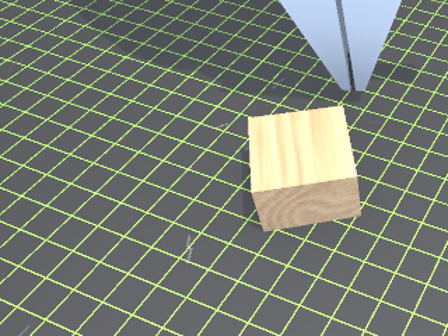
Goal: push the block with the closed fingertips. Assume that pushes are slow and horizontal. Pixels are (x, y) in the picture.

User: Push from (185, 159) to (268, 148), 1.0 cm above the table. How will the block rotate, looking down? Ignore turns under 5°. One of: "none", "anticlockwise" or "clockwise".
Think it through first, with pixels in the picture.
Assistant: In the picture, it goes mostly right.
The center of mass is at (304, 166).
The push's line passes above the center of mass.
Pushing right, above the center of mass, turns it clockwise.
Answer: clockwise
